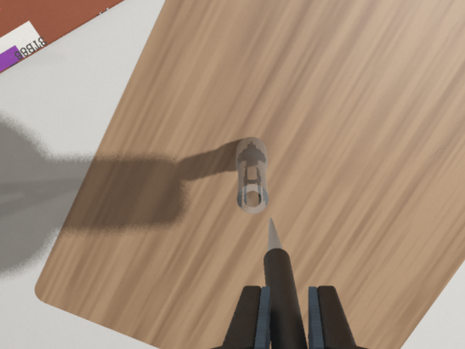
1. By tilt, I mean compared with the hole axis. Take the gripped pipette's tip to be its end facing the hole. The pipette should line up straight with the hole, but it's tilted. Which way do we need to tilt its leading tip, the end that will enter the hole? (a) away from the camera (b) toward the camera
b
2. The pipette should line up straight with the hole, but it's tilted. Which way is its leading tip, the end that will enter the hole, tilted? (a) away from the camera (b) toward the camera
a
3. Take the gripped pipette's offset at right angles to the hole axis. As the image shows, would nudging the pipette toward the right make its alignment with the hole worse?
Yes
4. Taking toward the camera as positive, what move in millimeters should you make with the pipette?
1 mm
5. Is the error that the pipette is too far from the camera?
Yes
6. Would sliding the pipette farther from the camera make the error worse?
Yes
